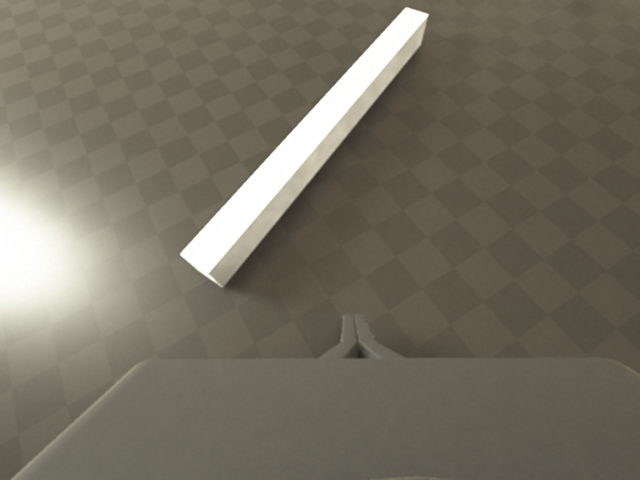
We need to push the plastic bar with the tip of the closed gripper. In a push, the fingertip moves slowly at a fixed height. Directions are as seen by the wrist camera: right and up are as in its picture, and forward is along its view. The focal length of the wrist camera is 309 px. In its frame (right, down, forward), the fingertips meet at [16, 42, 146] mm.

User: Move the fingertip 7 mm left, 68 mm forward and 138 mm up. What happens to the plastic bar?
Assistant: It slides along with almost no turn.

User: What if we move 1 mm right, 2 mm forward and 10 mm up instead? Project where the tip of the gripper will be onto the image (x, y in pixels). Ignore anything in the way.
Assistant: [354, 306]

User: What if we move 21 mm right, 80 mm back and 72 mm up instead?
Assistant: [492, 102]
